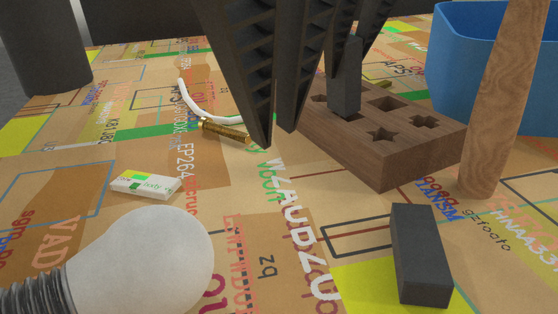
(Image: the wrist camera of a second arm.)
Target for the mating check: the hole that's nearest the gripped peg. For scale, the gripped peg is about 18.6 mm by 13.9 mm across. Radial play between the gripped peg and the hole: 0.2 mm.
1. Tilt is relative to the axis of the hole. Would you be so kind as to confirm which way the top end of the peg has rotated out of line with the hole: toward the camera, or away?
Toward

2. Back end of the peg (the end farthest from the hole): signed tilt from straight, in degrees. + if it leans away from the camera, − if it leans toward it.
-7°

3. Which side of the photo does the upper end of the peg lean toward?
The left.

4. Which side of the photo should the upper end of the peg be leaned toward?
The right.

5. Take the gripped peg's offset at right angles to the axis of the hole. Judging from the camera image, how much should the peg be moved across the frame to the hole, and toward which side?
3.2 mm toward the right

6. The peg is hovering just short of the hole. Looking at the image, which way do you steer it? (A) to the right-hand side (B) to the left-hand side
A

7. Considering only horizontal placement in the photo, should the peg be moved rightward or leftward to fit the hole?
It should be moved rightward.

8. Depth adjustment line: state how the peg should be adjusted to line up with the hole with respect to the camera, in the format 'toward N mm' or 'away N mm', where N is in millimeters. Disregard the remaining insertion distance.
toward 4.3 mm
